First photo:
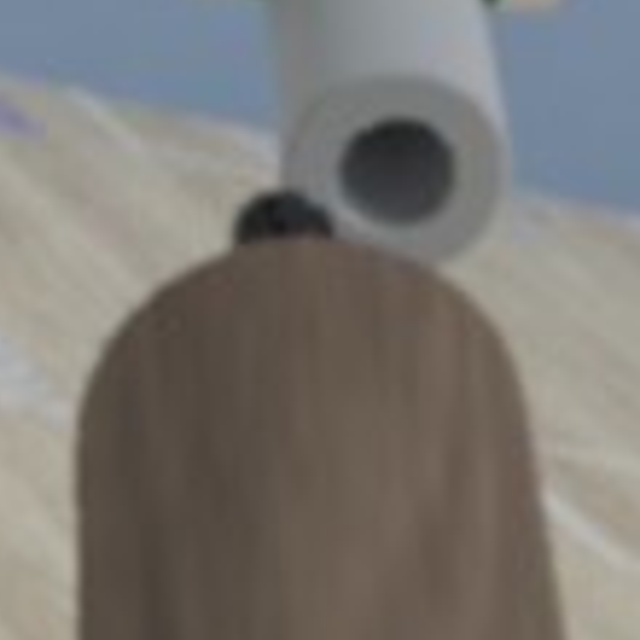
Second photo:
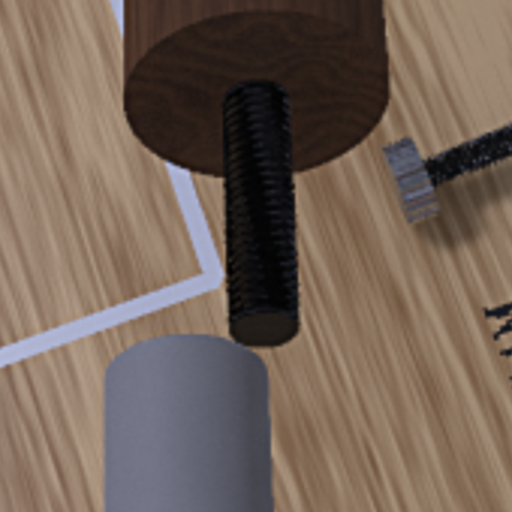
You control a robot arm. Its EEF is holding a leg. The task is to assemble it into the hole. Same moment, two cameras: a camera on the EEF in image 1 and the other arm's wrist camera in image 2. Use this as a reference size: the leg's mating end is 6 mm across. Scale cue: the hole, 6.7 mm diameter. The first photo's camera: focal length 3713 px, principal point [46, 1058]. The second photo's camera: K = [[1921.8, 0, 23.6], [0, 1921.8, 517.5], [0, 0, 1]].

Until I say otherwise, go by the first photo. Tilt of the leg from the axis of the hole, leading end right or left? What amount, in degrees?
0 deg
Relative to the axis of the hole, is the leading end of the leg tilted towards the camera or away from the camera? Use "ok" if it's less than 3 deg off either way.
ok
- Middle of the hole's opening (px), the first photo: [395, 176]
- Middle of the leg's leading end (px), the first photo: [282, 234]
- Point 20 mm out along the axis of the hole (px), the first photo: [420, 347]
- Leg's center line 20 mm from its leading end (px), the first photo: [298, 413]
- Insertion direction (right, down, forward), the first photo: [0.01, -0.63, 0.78]
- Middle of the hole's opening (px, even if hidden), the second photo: [186, 374]
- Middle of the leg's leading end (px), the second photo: [264, 330]
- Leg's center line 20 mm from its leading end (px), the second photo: [256, 130]
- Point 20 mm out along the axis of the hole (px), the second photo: [182, 166]
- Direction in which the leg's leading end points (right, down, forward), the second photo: [-0.02, 0.90, -0.44]
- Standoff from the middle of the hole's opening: 5.0 mm
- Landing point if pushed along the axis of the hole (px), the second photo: [266, 384]
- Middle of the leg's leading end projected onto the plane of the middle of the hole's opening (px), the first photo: [278, 194]
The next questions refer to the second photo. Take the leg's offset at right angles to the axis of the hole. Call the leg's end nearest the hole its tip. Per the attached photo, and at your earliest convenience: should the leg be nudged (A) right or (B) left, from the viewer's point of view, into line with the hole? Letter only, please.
B
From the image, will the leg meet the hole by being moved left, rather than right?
Yes
